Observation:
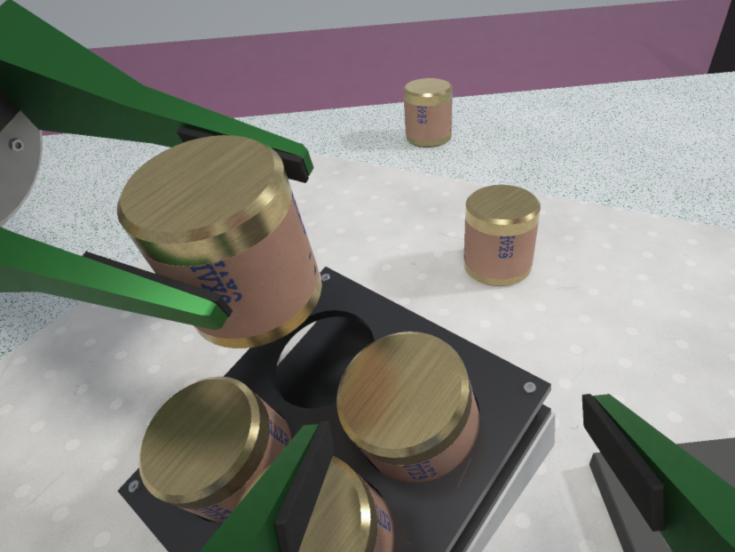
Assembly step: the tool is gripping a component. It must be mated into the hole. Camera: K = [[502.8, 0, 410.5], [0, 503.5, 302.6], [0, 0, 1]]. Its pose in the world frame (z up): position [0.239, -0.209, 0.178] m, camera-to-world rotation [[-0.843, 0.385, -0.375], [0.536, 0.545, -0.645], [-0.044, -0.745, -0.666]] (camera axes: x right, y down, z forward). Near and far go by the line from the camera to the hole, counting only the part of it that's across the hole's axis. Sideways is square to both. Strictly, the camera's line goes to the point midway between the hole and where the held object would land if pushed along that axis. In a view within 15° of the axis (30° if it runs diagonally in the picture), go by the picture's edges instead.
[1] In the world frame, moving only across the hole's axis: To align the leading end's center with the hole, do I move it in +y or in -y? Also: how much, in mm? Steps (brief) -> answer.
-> Move right ≈ 4.9 mm, along [-0.96, -0.05, 0.28]
Move away from the camera ≈ -1.0 mm, along [0.08, -0.99, 0.07]
y: 4.9 × -0.05 + -1.0 × -0.99 = 0.7 mm
Answer: 0.7 mm +y

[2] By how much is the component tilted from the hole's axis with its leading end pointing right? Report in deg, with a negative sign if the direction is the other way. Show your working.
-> Leading end at [258, 297]
30 mm back along its center line: [225, 232]
If it were straight, that would be at [210, 238]
The difference has a component of 15.6 px right
At about 3.52 px/mm, that's 15.6 / 3.52 = 4.4 mm
Its back end leans asin(4.4 / 30) = 8° that way, so its leading end points left
Answer: -8

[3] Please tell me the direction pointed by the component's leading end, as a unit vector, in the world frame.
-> [-0.12, -0.11, -0.99]

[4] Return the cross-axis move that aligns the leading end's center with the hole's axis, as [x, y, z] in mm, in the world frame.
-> [-4.8, 0.7, 1.3]

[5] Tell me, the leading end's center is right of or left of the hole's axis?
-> Left

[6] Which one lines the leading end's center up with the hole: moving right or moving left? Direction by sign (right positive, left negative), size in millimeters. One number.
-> 4.9
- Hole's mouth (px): [322, 356]
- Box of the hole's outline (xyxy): [270, 310, 375, 408]
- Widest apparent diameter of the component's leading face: 123 px
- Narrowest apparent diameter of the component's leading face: 85 px
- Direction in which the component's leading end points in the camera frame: [0.09, 0.63, 0.77]
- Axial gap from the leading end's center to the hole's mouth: 47.2 mm
